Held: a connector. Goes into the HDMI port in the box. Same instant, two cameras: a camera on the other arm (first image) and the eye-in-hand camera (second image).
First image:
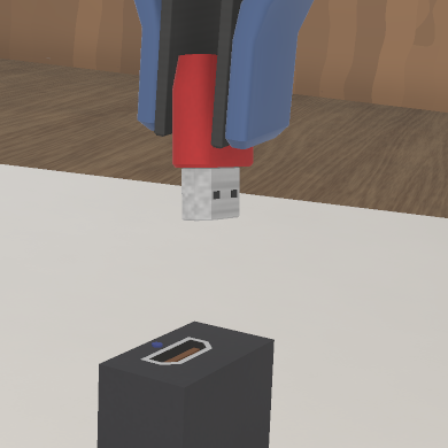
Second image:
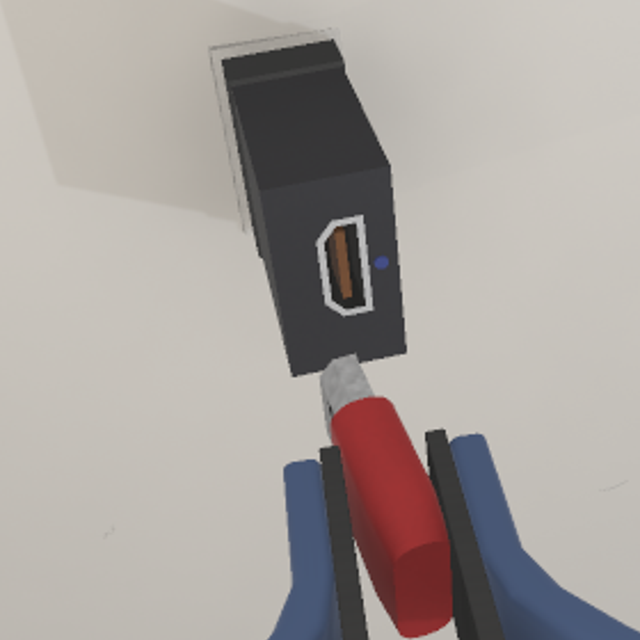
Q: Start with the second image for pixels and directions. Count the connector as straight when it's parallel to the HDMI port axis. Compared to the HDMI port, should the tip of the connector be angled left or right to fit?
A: Right.

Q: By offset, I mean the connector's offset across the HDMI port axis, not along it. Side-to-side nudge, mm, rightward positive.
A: 5.6 mm

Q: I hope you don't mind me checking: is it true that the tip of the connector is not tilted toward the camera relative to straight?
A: No

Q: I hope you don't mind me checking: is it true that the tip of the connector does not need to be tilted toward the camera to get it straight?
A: Yes
